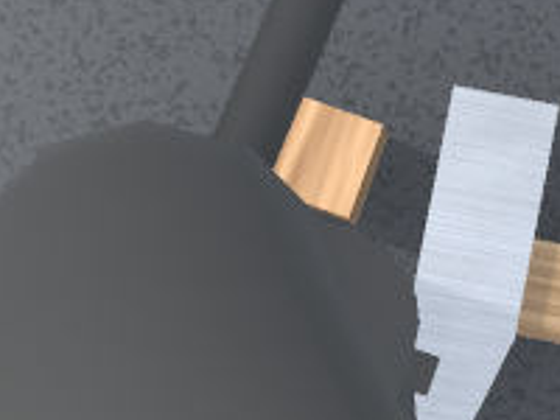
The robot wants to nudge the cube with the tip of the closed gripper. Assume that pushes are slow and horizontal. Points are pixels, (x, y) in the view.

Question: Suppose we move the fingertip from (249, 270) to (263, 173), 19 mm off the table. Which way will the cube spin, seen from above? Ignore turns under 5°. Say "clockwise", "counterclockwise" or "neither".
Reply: clockwise
